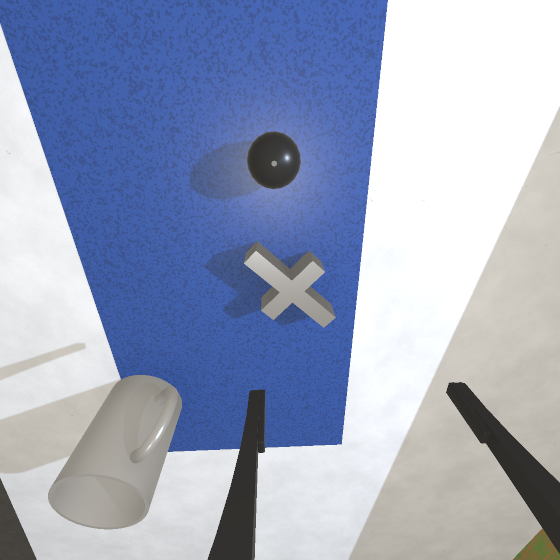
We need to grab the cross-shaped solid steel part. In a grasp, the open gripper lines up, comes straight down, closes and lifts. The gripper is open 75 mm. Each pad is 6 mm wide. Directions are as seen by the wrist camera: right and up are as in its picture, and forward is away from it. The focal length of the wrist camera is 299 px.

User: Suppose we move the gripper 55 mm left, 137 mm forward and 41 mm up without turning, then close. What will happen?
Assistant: A finger hits the cross-shaped solid steel part on the way in.

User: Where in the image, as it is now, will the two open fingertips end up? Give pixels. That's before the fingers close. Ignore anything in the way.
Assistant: (210, 286) and (296, 283)

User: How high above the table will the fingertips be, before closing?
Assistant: 8 mm

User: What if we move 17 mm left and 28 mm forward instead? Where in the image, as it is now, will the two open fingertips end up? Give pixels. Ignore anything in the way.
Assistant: (235, 372) and (382, 366)

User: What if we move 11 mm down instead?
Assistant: (265, 421) and (446, 414)
